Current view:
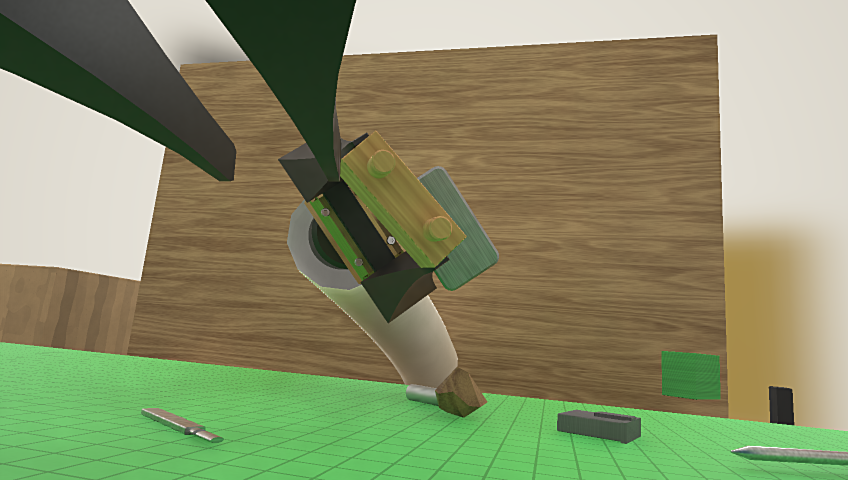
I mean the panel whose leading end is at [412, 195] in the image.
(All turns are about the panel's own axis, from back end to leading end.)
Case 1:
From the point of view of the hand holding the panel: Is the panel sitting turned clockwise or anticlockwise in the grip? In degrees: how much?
clockwise, 8°

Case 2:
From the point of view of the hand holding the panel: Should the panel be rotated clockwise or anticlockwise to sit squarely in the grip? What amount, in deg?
anticlockwise, 8°
